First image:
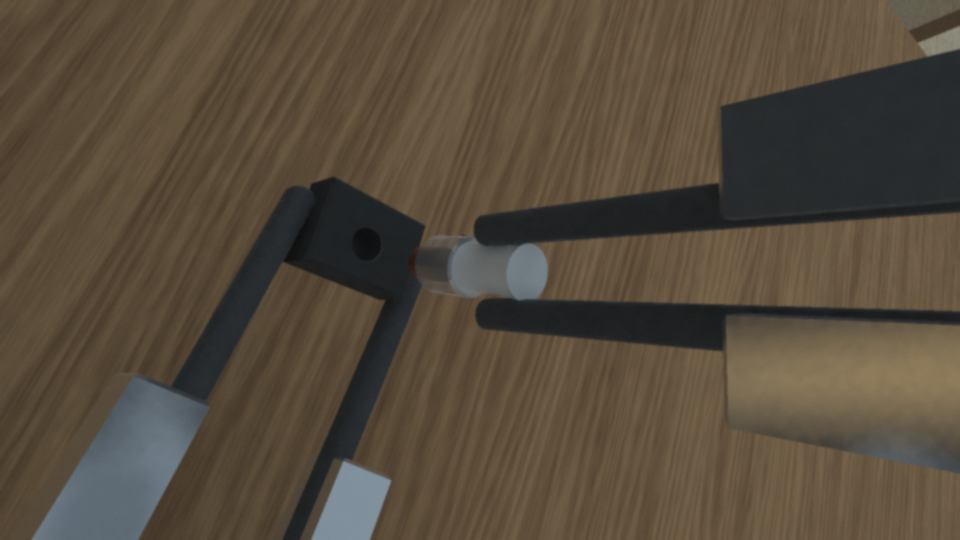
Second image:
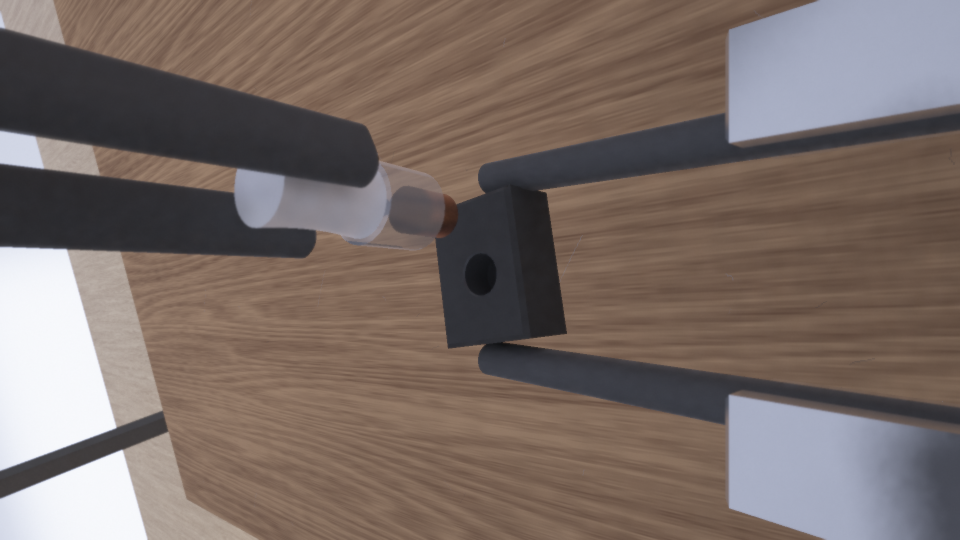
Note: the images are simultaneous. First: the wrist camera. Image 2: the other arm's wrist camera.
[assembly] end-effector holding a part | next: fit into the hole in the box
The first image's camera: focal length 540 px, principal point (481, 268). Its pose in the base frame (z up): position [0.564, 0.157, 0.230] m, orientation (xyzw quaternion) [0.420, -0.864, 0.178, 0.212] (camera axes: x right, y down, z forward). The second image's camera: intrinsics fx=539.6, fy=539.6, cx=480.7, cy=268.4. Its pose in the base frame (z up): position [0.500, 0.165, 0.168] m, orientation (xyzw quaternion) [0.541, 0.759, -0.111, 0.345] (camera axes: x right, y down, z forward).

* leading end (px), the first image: (421, 262)
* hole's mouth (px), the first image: (367, 244)
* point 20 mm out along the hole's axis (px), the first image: (405, 240)
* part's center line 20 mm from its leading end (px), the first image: (463, 266)
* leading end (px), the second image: (442, 216)
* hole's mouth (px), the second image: (479, 274)
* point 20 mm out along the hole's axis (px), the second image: (416, 273)
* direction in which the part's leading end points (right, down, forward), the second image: [0.60, 0.04, 0.80]
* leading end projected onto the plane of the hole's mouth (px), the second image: (476, 220)
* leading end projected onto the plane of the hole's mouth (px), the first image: (399, 263)
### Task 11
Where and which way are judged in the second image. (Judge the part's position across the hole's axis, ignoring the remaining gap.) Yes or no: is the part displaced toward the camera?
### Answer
No
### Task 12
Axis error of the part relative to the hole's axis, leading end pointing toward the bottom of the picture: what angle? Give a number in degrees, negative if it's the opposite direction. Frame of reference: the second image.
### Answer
+1.5
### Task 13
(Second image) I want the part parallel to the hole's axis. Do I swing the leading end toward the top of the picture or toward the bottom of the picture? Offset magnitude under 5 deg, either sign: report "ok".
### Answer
ok
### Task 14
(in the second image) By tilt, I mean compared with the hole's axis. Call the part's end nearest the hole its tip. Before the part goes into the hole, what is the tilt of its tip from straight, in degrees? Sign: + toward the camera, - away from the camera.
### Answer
-4.9°
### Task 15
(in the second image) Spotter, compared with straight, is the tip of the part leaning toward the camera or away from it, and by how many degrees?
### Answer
Away from the camera, 4.9°
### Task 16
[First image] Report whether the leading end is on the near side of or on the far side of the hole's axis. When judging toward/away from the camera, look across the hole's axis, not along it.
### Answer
far side
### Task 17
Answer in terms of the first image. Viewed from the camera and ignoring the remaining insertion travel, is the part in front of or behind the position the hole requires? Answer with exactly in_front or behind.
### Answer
behind
